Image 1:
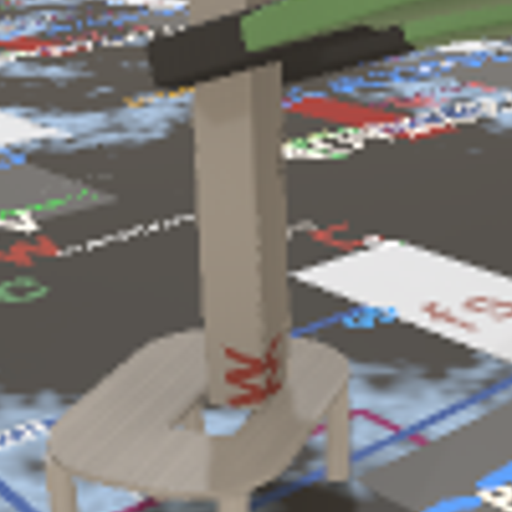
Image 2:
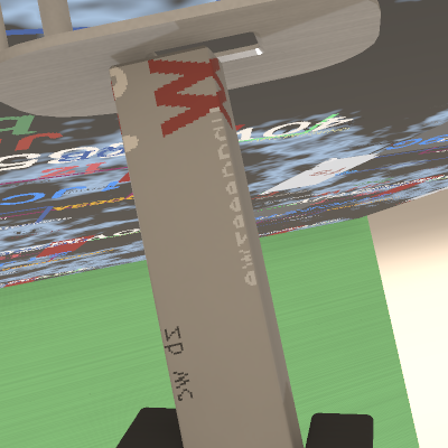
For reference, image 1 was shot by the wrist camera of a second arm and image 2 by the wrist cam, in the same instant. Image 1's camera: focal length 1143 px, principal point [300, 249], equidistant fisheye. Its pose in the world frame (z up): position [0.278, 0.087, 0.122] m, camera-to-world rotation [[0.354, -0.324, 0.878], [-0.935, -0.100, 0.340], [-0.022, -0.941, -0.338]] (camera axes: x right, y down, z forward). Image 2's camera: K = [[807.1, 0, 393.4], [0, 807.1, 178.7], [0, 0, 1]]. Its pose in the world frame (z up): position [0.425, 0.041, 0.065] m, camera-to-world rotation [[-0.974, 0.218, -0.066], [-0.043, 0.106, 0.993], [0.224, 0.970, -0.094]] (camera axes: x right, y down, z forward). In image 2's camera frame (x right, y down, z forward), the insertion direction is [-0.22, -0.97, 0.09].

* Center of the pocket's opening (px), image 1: [218, 409]
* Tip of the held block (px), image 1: [250, 391]
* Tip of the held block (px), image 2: [166, 63]
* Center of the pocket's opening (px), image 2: [208, 53]
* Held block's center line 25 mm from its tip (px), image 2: [199, 223]
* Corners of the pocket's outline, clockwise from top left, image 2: [149, 54], [252, 33], [261, 52], [167, 72]
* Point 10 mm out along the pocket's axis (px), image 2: [221, 114]
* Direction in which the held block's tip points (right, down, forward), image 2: [-0.22, -0.97, 0.09]
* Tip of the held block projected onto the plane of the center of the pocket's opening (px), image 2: [165, 55]
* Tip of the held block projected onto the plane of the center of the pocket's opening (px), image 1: [250, 398]
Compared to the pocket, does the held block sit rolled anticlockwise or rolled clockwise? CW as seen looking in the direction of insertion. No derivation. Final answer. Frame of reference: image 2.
Anticlockwise
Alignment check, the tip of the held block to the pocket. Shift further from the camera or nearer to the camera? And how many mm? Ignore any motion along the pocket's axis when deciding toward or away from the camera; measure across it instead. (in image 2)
2.9 mm further
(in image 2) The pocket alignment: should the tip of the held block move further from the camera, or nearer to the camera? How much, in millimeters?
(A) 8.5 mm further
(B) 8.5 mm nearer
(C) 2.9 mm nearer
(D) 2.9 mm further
D
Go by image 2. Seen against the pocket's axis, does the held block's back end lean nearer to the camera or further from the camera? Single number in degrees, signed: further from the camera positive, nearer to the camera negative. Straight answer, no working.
0.0
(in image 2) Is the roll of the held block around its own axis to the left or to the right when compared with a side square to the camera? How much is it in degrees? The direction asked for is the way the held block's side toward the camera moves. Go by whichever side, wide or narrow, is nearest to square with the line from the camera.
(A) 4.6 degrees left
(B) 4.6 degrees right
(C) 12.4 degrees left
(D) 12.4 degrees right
C
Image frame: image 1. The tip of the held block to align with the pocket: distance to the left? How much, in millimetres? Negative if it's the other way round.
6.0
